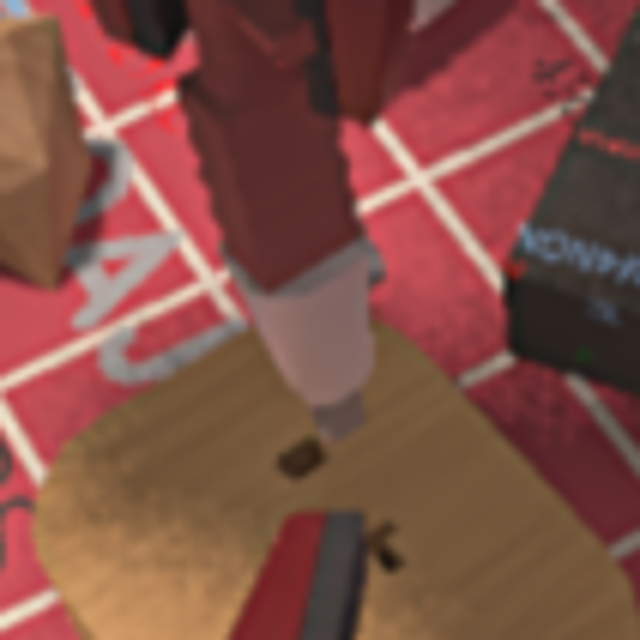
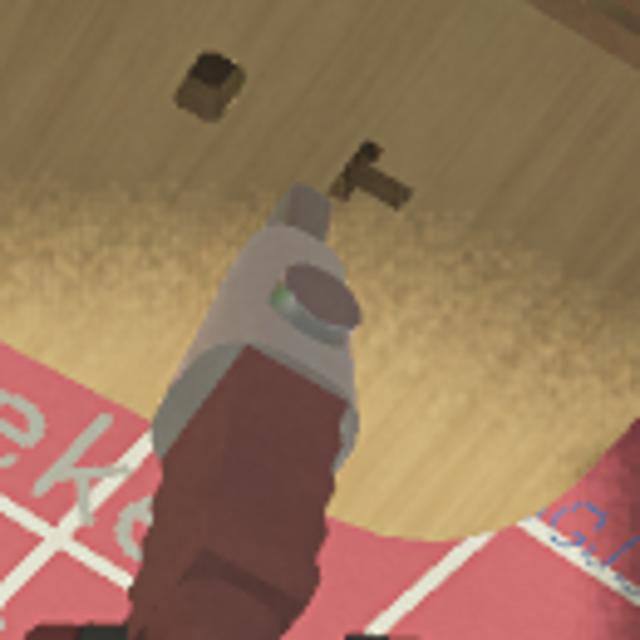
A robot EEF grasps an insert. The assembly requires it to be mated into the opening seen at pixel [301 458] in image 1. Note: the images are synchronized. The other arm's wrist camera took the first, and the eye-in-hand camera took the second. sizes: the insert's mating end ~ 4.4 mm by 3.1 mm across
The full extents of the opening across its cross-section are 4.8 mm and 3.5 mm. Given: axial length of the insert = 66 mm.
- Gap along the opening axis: 12.0 mm
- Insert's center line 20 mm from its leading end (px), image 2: (262,389)
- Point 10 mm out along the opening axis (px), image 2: (198,167)
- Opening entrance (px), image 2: (209,88)
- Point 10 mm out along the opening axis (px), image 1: (286,399)
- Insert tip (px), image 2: (298,214)
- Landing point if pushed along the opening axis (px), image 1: (356,494)

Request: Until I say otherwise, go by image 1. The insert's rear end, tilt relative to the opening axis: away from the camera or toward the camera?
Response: Away

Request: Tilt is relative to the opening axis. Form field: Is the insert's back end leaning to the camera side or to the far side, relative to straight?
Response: The back end leans 3.4° to the far side.
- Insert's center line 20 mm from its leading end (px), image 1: (302,277)

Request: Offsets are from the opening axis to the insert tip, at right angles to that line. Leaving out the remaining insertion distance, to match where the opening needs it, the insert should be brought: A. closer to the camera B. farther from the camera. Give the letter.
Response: B

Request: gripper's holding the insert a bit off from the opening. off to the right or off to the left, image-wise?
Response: to the right

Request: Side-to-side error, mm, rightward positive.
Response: 4.3 mm
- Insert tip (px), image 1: (341,424)
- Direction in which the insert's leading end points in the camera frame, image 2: [0.15, -0.65, 0.74]

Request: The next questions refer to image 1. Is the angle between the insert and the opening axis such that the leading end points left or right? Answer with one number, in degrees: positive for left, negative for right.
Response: -1.5

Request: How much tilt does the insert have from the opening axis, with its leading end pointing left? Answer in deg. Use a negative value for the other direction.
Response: -1.5

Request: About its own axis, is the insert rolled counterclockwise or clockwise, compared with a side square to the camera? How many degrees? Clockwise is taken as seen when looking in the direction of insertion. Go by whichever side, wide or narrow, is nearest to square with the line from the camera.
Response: Can't tell exactly from this view: probably between 3.0° clockwise and 34.0° counterclockwise. A closer look or another angle would help.
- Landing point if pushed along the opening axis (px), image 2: (307,117)
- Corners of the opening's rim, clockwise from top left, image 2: (206,48), (250,74), (213,127), (169,101)
